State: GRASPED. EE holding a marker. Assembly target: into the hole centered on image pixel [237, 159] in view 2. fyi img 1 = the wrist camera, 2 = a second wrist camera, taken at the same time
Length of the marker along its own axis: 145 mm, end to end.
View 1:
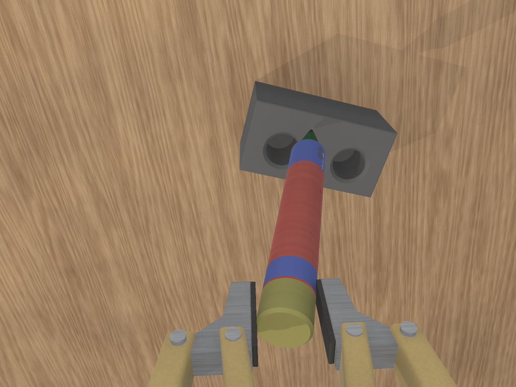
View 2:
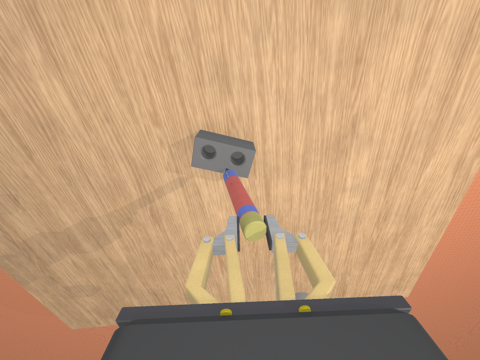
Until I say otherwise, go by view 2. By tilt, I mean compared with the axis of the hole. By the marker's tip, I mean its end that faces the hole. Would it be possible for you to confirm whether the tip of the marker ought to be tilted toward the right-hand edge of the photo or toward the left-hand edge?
It ought to be tilted toward the right-hand edge.
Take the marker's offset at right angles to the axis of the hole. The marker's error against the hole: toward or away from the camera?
Away
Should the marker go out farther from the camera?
No
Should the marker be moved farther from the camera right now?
No
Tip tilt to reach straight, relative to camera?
6° toward the camera.
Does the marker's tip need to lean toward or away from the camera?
It needs to lean toward the camera.
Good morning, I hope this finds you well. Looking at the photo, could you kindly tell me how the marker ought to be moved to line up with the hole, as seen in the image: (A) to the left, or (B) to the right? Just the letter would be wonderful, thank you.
B
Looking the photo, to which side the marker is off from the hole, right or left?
Left
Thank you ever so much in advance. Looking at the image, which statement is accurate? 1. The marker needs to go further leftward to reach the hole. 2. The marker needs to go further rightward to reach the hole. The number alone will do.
2
